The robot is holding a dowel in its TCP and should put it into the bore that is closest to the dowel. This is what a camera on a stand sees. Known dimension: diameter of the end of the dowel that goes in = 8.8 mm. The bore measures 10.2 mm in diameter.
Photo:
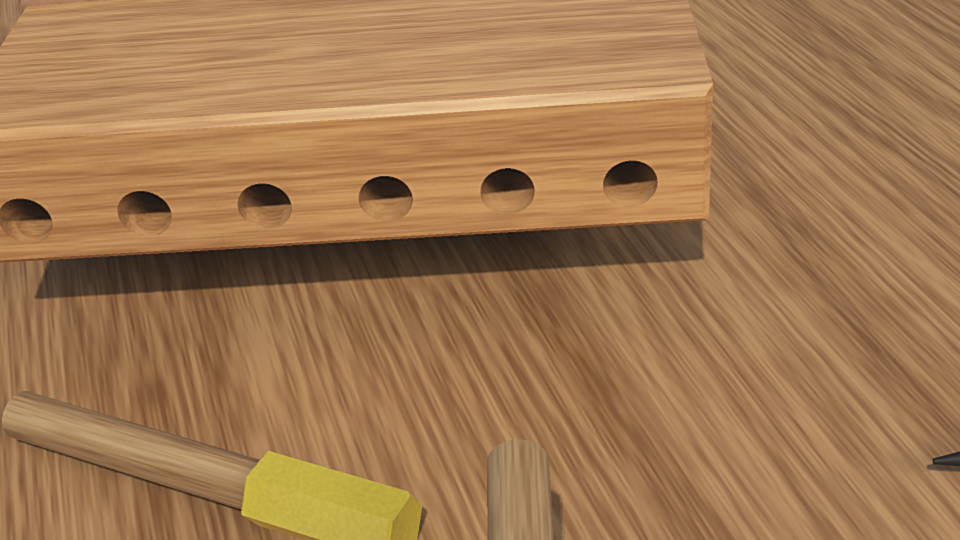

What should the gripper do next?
It's lined up and straight, so push it straight in.
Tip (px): (518, 462)
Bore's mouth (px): (507, 191)
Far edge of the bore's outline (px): (508, 214)
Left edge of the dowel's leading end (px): (487, 463)
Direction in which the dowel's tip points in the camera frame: [0.00, -0.58, 0.82]
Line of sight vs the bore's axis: 31.9°
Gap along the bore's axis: 72 mm
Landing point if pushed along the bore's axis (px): (508, 192)
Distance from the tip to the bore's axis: 0 mm
